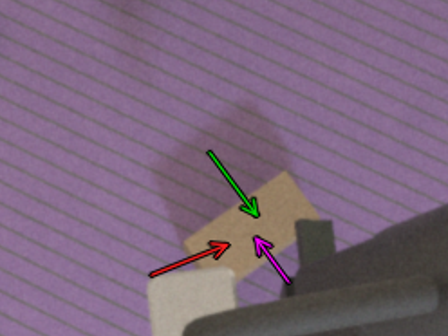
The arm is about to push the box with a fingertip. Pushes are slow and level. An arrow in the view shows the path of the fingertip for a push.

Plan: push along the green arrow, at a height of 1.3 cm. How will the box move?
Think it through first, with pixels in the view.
The push goes from (209, 152) to (256, 214).
In the view, it goes mostly down.
The center of mass is at (250, 234).
The push's line passes right of the center of mass.
Pushing down, right of the center of mass, turns it clockwise.
Answer: It slides, and turns clockwise by about 30° (seen from above).
